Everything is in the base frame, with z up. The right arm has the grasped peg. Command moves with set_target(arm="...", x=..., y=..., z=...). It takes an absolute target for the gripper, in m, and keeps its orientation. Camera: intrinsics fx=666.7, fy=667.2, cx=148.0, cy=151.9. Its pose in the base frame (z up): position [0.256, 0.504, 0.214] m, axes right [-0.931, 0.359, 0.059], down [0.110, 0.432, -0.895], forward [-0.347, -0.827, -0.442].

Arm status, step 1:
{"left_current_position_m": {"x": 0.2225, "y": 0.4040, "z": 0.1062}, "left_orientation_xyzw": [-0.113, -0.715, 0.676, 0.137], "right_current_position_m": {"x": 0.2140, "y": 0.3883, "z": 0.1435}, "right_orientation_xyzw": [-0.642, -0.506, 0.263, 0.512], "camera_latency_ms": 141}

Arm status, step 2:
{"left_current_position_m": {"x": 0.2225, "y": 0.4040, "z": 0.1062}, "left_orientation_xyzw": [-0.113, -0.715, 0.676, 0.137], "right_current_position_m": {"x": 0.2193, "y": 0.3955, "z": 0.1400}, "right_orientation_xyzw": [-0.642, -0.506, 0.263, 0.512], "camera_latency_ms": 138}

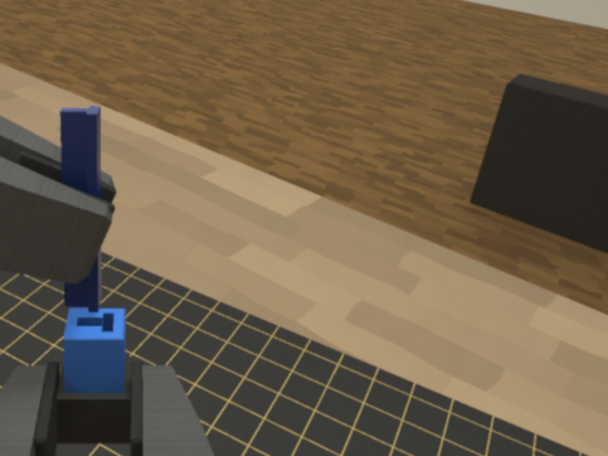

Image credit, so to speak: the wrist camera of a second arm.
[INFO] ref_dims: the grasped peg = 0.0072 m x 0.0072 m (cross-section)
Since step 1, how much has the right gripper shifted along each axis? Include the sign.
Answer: {"x": 0.0053, "y": 0.0072, "z": -0.0035}

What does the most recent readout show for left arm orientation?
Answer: [-0.113, -0.715, 0.676, 0.137]

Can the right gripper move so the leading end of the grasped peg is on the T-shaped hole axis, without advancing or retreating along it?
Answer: set_target(arm="right", x=0.2176, y=0.3987, z=0.1406)
